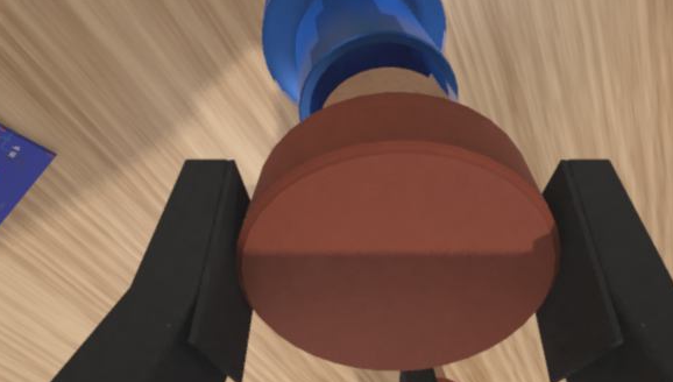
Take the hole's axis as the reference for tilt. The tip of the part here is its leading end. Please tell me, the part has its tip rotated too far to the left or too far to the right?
Too far to the right.

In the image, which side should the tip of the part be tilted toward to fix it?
Left

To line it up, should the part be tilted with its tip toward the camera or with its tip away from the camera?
Tilt it 3° with its tip toward the camera.

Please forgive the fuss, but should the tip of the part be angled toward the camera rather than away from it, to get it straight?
Yes
